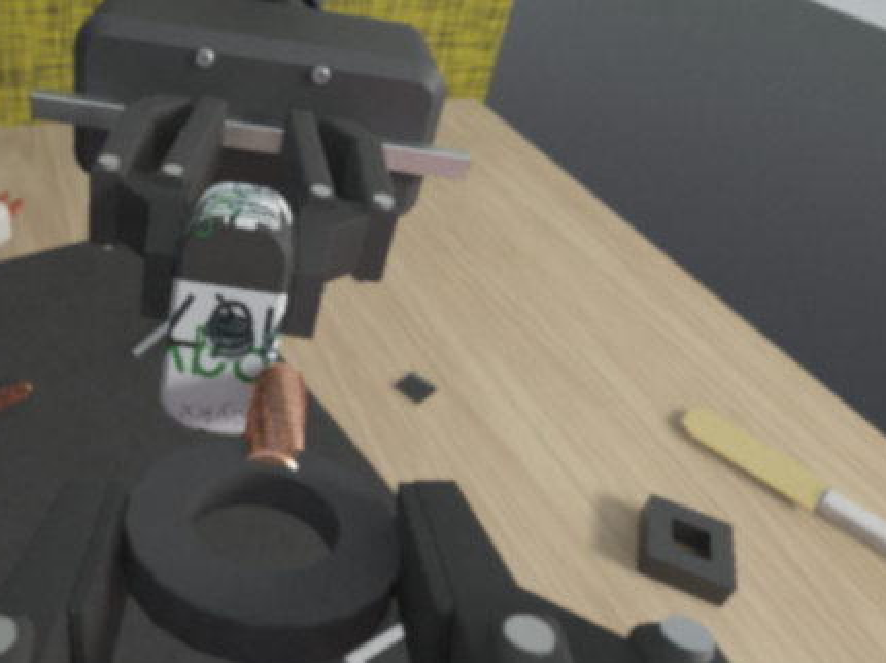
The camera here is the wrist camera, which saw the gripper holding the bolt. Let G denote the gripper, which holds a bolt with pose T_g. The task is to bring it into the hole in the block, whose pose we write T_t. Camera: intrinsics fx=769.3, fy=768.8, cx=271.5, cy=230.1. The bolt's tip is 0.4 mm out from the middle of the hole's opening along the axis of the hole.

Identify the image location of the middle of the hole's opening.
(228, 337)

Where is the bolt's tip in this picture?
(280, 385)

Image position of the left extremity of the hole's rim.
(200, 335)

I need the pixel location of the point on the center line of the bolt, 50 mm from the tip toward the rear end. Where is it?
(256, 574)

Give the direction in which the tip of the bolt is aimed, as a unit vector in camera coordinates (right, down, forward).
[0.07, -0.28, 0.96]

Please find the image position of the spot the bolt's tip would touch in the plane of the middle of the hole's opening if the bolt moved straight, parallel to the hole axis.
(280, 384)

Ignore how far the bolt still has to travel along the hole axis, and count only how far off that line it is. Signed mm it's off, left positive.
-10 mm

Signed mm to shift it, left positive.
10 mm

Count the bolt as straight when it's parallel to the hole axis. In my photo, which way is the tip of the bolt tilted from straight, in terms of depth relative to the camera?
Toward the camera

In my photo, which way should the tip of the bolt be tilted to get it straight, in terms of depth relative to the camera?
Away from the camera

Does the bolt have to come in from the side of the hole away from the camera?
Yes

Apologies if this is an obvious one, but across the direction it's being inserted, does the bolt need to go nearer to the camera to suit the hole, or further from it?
nearer

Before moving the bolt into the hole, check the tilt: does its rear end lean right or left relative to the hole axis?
left

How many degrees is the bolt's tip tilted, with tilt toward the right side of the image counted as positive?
3°
